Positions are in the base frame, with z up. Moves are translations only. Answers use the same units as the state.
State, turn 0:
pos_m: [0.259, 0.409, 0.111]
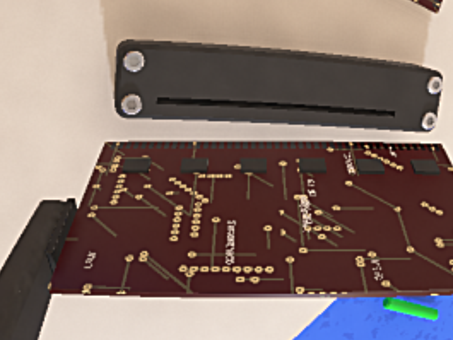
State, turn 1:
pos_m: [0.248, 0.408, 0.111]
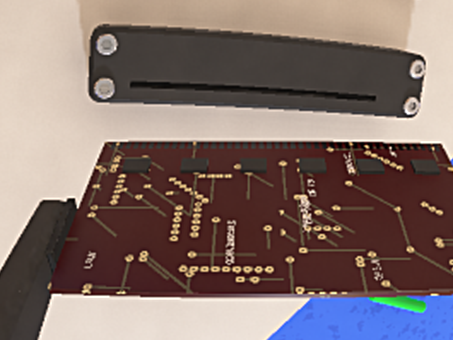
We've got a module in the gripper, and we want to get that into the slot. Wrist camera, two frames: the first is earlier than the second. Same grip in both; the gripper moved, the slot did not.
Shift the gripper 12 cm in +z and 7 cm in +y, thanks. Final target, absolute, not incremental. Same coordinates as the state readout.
[0.248, 0.478, 0.231]

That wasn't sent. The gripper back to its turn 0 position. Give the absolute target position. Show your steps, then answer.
Now at [0.248, 0.408, 0.111]
Move by [0.011, 0.001, 0.000]
x: 0.248 + 0.011 = 0.259
y: 0.408 + 0.001 = 0.409
z: 0.111 + 0.000 = 0.111
=> [0.259, 0.409, 0.111]
